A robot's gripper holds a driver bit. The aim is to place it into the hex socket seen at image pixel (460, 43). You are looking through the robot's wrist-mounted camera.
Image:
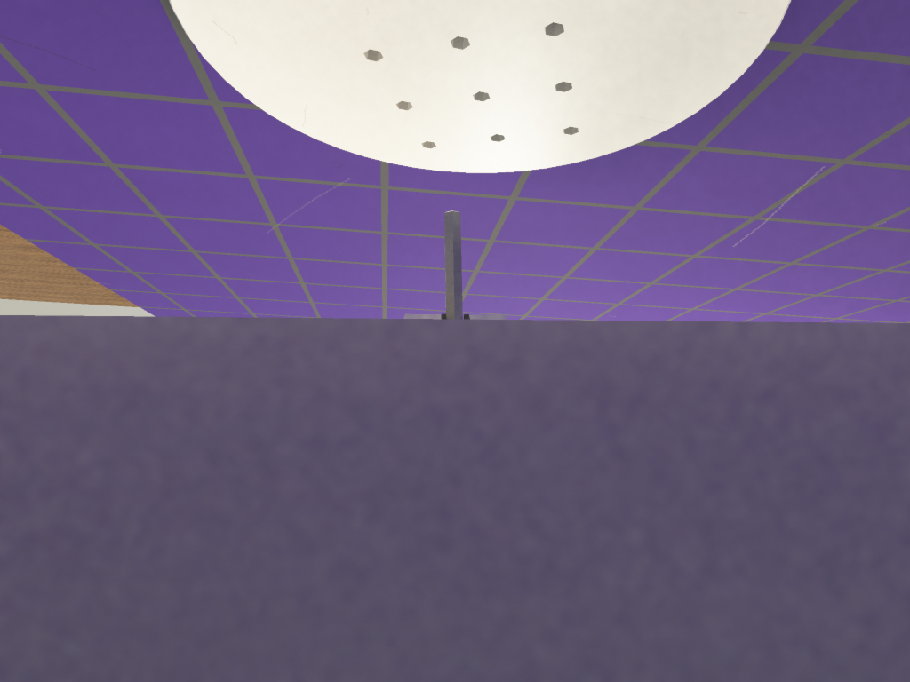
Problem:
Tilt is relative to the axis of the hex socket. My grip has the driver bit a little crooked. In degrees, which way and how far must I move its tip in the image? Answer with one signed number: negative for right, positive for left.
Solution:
-3.4°

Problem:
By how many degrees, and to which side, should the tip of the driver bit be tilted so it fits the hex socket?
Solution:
3.4° to the right

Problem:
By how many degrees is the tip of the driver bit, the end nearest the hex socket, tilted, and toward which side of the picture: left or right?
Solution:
3.4° to the left

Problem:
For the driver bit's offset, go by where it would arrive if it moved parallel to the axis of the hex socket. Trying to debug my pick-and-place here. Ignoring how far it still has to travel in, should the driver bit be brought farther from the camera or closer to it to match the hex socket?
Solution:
Closer

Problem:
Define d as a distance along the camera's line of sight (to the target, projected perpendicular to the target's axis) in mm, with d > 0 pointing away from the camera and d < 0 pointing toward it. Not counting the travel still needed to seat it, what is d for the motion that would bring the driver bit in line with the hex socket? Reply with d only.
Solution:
-9.1

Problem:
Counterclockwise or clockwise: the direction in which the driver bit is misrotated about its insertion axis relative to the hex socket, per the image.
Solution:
clockwise

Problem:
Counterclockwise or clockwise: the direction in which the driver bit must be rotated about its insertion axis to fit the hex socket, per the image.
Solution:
counterclockwise

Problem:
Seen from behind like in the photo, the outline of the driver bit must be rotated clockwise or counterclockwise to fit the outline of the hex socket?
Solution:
counterclockwise
